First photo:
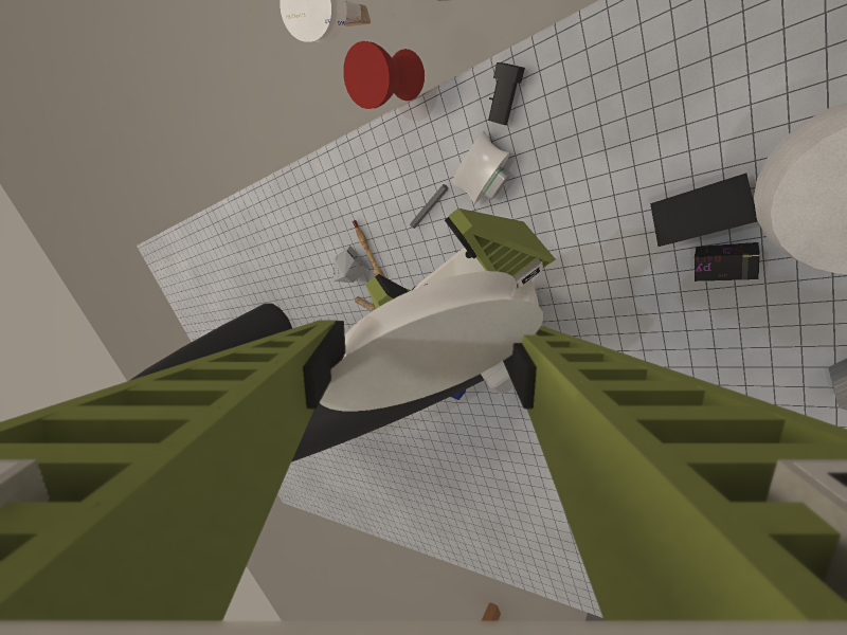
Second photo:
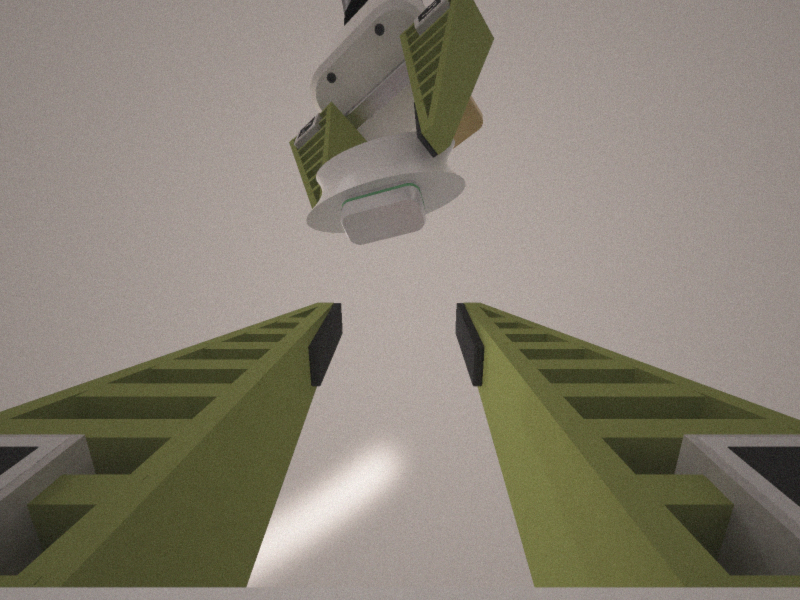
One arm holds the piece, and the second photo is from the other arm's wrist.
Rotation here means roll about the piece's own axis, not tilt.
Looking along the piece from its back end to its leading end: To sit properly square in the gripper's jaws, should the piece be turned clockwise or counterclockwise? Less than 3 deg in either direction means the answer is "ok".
Clockwise
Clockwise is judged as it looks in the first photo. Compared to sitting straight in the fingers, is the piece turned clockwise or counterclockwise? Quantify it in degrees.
Counterclockwise, 23 deg
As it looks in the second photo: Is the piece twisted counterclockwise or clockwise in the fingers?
Clockwise
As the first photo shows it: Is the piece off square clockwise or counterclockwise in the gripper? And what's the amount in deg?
Counterclockwise, 23 deg
